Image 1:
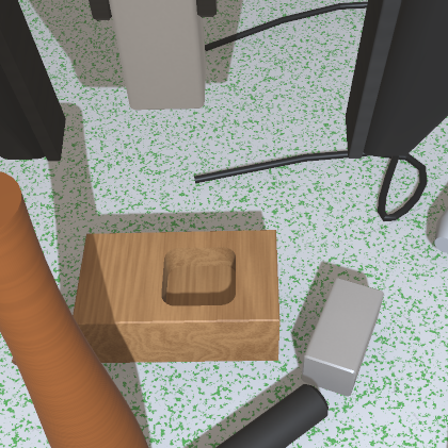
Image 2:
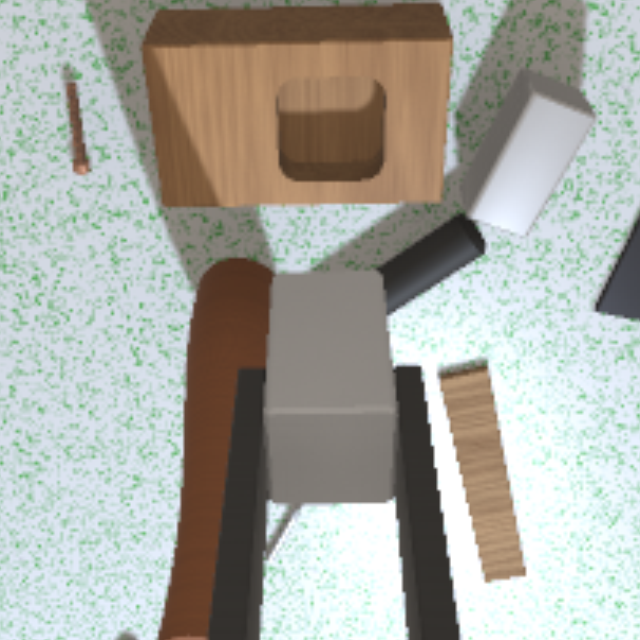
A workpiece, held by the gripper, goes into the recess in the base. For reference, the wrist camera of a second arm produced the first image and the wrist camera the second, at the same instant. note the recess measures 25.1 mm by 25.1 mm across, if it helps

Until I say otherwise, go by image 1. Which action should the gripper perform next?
It's lined up and straight, so push it straight in.
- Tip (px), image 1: [169, 86]
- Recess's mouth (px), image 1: [199, 275]
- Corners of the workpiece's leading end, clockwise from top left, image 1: [138, 66], [204, 65], [201, 108], [132, 110]
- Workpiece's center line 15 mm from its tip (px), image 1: [161, 31]
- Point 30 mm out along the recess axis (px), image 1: [191, 215]
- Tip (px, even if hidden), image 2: [327, 316]
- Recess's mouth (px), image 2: [331, 131]
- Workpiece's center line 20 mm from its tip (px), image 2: [329, 391]
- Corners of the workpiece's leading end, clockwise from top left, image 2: [275, 274], [379, 272], [376, 356], [280, 357]
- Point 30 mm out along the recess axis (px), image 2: [332, 189]
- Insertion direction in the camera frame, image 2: [0.01, -0.62, 0.78]
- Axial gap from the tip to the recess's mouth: 77 mm
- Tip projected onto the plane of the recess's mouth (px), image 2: [325, 131]
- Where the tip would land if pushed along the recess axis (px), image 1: [195, 275]
